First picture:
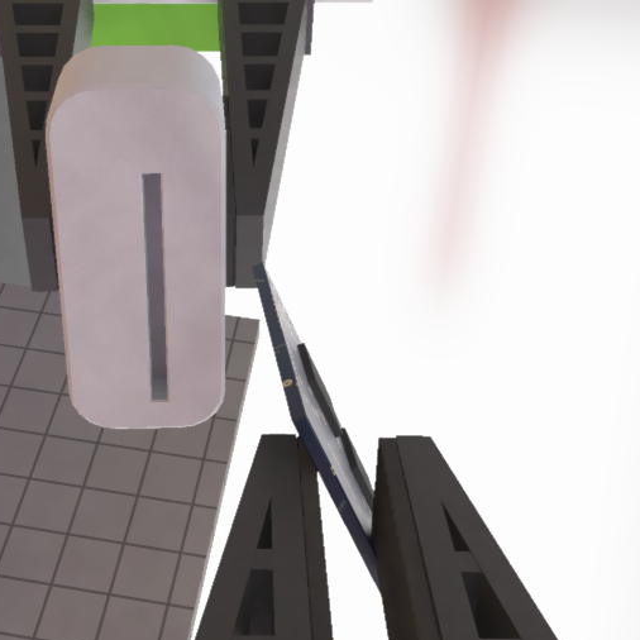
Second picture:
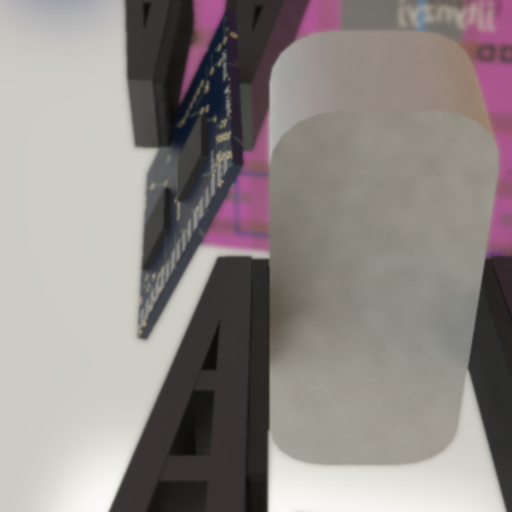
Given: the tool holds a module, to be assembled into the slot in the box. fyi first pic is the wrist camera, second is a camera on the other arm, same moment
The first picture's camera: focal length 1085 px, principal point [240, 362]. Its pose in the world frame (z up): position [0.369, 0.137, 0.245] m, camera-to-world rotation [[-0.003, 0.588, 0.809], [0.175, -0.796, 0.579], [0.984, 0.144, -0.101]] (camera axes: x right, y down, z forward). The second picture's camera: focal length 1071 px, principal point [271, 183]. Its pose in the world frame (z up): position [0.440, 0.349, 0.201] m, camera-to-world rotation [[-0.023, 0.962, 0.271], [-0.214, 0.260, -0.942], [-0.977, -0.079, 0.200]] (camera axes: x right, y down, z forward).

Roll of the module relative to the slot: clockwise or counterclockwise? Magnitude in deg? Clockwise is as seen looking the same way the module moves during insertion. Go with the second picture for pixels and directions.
counterclockwise, 24 deg
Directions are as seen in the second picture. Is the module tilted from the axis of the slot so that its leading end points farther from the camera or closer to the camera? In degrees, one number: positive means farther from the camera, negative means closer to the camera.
3
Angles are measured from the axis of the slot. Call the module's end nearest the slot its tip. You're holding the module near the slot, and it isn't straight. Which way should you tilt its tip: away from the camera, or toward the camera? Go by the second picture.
toward
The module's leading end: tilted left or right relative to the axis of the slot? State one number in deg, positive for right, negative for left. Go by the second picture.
3
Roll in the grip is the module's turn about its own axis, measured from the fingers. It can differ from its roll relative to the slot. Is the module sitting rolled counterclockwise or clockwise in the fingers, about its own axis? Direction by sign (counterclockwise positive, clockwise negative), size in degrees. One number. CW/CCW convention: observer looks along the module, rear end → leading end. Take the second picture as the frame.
24
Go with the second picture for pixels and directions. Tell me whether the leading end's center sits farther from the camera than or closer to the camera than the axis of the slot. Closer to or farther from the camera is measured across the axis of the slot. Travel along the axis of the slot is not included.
farther
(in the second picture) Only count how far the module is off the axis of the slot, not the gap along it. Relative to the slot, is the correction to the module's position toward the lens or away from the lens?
Toward the lens
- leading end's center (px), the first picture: [307, 366]
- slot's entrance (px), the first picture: [155, 294]
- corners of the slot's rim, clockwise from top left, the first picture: [141, 174], [160, 174], [167, 400], [151, 400]
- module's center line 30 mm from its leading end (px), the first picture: [348, 501]
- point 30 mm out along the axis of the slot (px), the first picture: [150, 427]
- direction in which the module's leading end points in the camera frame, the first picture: [-0.10, -0.50, 0.86]
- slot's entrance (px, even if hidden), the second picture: [347, 239]
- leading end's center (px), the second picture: [186, 258]
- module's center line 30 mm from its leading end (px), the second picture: [188, 121]
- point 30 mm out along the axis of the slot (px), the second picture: [335, 105]
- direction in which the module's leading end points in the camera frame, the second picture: [0.05, 0.64, -0.77]
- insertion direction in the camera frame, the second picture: [0.00, 0.60, -0.80]
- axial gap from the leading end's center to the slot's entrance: 5.8 mm
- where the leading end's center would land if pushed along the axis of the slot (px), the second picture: [183, 288]
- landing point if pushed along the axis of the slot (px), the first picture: [303, 343]
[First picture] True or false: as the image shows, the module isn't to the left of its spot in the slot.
True
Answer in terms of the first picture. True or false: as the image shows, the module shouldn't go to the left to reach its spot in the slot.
False
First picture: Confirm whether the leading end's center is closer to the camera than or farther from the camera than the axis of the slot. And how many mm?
farther, 9.5 mm
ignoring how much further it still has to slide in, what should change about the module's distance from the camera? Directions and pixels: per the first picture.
make it closer
